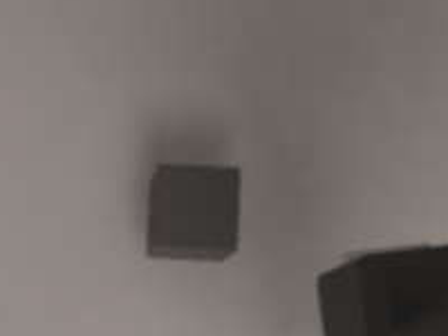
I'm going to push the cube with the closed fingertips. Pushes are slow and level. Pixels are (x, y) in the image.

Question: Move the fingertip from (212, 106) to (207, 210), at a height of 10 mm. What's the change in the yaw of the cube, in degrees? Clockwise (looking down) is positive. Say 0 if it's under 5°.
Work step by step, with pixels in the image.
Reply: In the image, it goes mostly down.
The center of mass is at (191, 214).
The push's line passes right of the center of mass.
Pushing down, right of the center of mass, turns it clockwise.
Answer: 23
